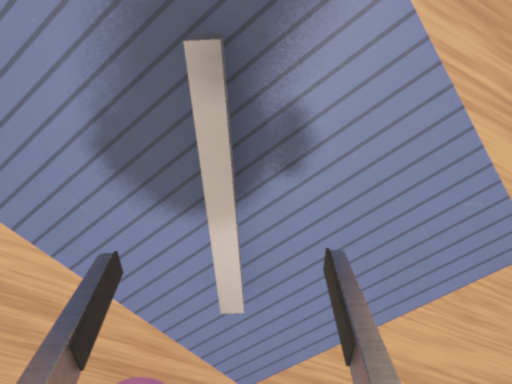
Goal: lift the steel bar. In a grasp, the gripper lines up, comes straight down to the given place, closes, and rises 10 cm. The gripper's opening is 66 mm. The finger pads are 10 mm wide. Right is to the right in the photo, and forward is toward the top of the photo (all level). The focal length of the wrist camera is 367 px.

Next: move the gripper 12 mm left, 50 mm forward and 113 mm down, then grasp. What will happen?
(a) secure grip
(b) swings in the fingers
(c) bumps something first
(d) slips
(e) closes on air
b
